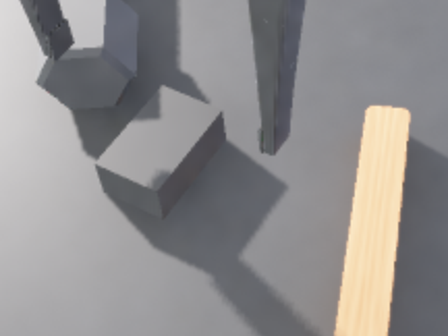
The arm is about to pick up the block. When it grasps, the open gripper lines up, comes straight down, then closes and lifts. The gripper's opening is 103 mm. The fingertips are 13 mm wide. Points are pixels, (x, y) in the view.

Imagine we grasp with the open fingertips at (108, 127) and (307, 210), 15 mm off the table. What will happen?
It's held firmly, and lifts cleanly.
